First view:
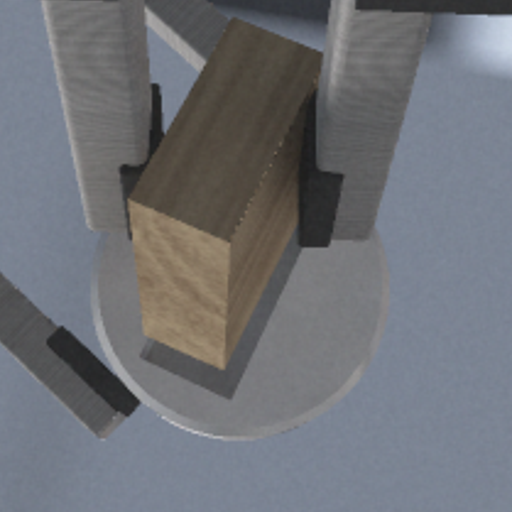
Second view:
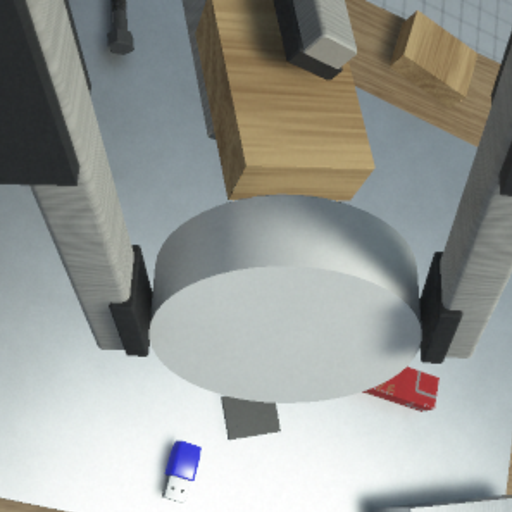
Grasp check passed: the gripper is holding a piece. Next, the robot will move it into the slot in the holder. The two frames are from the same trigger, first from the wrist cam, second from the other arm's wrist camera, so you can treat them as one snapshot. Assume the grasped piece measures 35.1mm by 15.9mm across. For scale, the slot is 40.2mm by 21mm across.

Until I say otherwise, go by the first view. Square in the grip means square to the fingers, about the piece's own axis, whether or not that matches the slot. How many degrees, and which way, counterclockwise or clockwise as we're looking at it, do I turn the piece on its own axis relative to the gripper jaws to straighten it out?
23.3 degrees counterclockwise
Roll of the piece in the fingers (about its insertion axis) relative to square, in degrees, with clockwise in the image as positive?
23.3°
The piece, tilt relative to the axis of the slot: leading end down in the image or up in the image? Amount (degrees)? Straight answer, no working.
Down, 15.4°
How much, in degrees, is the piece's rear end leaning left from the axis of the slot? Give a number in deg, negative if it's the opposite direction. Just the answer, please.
-0.7
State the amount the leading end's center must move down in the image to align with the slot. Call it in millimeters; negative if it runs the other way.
-1
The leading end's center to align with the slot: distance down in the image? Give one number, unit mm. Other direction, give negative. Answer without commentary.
-1
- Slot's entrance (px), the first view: [226, 291]
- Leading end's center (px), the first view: [225, 273]
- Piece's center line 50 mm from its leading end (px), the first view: [231, 128]
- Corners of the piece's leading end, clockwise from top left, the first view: [226, 182], [302, 214], [223, 370], [143, 335]
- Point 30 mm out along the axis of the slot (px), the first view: [227, 266]
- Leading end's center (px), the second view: [301, 184]
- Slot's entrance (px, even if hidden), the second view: [298, 271]
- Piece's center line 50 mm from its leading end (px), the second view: [265, 21]
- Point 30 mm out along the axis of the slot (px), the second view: [298, 174]
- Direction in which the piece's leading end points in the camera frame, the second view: [0.19, 0.95, -0.25]
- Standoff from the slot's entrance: 27 mm
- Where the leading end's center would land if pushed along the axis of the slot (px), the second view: [301, 272]
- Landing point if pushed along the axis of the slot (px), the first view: [224, 294]
